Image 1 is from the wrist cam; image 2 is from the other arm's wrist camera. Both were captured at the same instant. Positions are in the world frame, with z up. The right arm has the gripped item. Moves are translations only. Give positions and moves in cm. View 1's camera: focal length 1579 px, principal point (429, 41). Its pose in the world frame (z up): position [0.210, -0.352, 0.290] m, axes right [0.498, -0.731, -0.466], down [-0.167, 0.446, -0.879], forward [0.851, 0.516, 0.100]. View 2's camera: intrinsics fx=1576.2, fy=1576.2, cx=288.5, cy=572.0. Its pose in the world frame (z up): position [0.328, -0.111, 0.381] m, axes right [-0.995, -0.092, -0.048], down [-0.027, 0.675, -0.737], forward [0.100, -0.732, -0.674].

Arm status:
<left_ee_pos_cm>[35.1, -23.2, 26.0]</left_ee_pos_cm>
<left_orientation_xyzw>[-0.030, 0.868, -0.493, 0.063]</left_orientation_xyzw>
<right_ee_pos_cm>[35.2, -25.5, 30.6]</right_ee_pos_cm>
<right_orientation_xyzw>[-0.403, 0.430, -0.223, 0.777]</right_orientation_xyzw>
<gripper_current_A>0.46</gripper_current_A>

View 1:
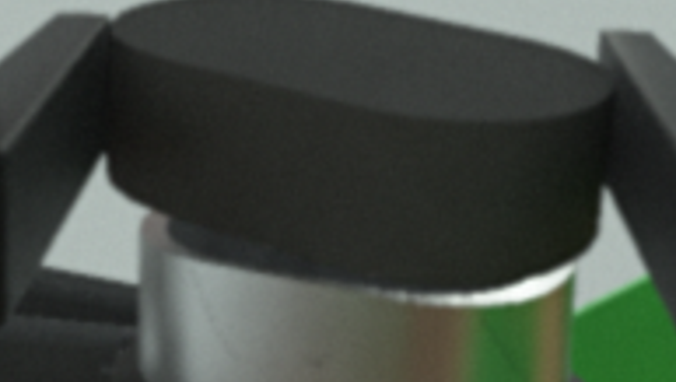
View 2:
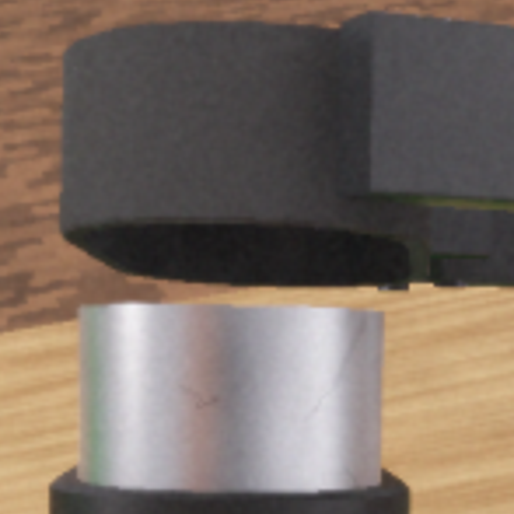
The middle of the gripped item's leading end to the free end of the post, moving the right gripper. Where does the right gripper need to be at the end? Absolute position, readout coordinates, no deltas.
[35.5, -25.1, 30.2]
